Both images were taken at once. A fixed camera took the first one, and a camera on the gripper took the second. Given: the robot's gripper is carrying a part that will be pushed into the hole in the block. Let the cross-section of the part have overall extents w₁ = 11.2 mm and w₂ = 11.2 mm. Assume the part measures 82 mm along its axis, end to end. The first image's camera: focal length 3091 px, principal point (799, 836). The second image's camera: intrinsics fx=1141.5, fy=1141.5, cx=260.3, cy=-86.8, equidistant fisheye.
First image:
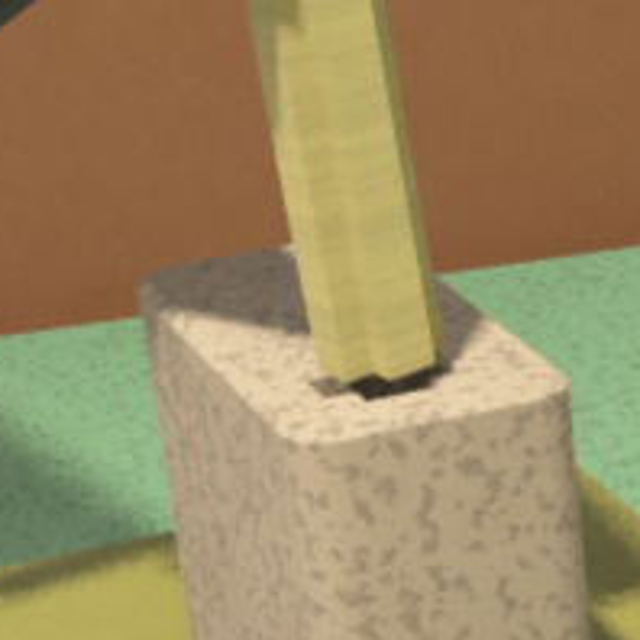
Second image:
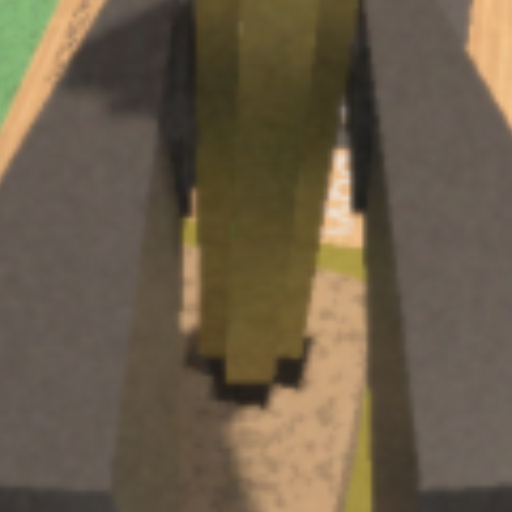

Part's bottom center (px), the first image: (382, 358)
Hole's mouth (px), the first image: (379, 373)
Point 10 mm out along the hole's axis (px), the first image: (368, 274)
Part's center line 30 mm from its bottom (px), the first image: (324, 52)
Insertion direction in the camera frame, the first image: [0.04, 0.88, 0.48]
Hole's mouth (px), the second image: (249, 351)
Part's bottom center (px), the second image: (249, 335)
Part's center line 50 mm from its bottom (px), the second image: (272, 42)
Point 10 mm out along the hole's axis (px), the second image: (245, 309)
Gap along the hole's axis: 1.8 mm
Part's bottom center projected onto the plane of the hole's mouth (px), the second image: (250, 343)
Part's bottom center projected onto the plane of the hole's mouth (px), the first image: (384, 376)
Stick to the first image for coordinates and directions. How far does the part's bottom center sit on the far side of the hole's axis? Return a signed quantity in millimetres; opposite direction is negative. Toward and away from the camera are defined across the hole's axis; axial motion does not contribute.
-1.0
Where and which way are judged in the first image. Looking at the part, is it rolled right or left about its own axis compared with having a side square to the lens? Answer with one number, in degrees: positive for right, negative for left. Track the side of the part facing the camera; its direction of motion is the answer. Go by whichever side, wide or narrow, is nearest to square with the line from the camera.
28.2
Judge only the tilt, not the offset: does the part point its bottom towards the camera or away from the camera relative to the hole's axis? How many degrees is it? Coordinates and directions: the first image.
Away, 0.9°
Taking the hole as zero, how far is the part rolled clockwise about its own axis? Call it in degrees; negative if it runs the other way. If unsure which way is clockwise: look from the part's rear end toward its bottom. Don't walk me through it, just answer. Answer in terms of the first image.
-12.4
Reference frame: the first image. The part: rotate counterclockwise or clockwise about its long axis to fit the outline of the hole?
Clockwise
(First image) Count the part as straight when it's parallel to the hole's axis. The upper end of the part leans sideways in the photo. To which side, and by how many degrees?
Left, 3.9°
